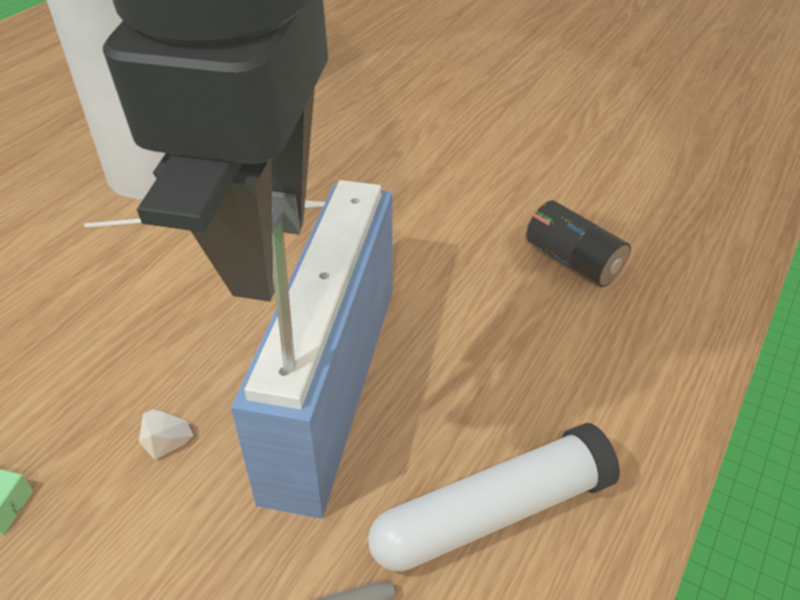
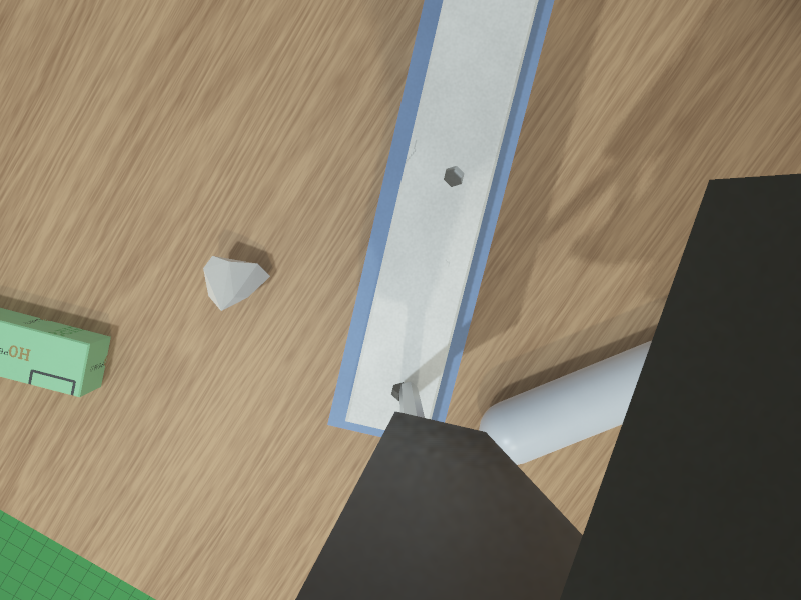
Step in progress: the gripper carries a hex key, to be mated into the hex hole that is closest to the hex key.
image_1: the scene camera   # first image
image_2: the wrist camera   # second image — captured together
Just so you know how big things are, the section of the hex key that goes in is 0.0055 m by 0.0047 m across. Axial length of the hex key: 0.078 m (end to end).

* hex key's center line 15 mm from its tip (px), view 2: (410, 402)
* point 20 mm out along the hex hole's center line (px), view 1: (279, 339)
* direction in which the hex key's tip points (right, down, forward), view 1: [-0.02, 0.78, 0.63]
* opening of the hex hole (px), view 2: (400, 391)
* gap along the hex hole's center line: 1.4 mm
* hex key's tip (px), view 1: (289, 367)
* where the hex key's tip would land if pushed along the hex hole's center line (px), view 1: (289, 369)
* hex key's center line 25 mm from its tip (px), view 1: (285, 322)
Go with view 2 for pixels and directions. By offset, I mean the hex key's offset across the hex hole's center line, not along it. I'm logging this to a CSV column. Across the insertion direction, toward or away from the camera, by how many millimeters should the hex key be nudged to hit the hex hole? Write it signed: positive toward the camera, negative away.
-0.9
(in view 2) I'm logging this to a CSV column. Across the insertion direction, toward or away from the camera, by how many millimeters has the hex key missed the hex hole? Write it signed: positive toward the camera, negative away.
0.9
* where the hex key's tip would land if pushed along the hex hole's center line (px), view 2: (408, 388)
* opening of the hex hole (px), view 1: (284, 371)
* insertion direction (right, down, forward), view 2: [0.01, -0.13, 0.99]
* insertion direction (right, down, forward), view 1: [0.00, 0.71, 0.70]
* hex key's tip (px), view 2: (408, 390)
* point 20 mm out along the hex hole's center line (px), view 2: (400, 417)
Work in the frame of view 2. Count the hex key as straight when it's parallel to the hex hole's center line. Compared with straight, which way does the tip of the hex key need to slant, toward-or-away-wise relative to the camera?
Toward the camera
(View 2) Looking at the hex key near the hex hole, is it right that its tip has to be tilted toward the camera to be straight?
Yes
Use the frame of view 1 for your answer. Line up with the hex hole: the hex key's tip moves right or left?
left
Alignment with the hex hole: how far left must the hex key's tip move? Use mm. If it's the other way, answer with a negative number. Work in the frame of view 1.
2.2
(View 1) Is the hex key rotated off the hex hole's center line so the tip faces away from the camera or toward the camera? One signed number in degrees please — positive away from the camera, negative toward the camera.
-5
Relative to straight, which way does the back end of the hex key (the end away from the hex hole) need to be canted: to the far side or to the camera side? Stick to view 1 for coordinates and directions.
Camera side
